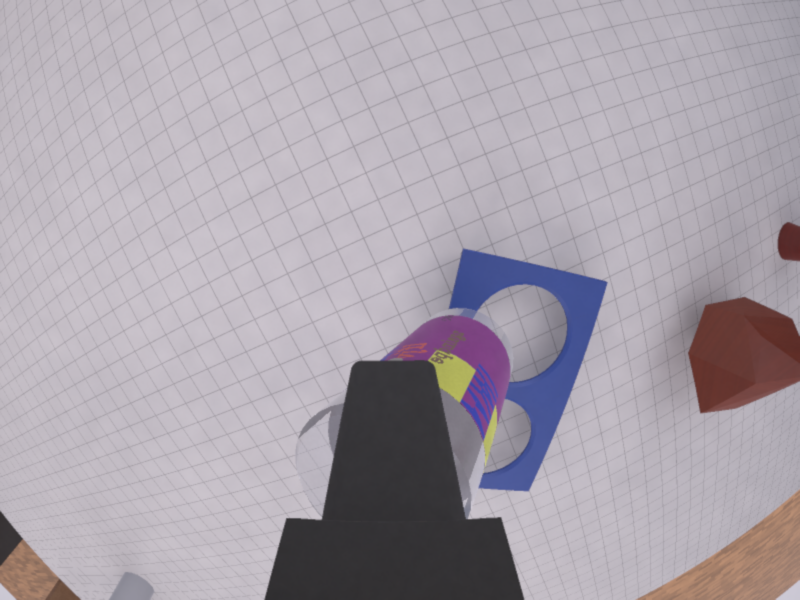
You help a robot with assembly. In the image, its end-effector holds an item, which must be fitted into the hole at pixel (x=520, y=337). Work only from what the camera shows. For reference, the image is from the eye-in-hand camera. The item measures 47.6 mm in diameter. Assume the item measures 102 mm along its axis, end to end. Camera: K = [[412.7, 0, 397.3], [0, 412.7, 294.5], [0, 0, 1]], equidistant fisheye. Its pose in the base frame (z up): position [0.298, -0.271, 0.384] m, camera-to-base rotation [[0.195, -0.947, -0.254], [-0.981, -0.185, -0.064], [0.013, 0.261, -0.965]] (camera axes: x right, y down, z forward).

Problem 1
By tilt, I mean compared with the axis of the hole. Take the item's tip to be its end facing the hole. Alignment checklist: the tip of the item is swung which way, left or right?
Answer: right
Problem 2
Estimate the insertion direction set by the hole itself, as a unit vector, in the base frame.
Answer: [0.00, 0.00, -1.00]
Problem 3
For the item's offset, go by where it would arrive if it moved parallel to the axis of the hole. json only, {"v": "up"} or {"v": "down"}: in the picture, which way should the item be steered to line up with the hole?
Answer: {"v": "down"}
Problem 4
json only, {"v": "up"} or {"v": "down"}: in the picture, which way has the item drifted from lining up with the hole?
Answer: {"v": "up"}
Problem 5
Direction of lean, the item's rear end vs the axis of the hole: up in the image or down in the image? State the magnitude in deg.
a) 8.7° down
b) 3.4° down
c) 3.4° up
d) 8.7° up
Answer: c
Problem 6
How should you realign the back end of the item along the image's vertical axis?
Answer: Tilt it down
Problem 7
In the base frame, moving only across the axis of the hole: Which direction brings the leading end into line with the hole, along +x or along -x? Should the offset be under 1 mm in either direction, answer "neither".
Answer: +x
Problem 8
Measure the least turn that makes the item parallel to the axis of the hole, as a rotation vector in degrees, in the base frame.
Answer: [21, 1, 0]
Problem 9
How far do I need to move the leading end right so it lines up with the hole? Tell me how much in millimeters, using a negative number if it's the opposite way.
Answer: 37
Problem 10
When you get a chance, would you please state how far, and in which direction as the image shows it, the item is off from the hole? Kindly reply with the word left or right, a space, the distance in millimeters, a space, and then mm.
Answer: left 37 mm
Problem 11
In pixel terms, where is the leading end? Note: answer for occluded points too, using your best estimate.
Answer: [462, 357]
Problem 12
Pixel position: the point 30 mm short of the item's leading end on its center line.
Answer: [446, 382]
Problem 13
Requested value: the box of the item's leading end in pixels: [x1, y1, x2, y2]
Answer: [417, 311, 508, 400]
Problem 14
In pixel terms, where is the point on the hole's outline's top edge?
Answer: [525, 285]
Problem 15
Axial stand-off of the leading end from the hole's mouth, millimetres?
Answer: 28 mm
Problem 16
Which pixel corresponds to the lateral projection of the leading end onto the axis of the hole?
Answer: [537, 358]
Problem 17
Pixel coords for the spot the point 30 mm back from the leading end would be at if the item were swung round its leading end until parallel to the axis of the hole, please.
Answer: [474, 388]
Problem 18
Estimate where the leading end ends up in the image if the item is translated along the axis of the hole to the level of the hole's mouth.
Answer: [453, 335]
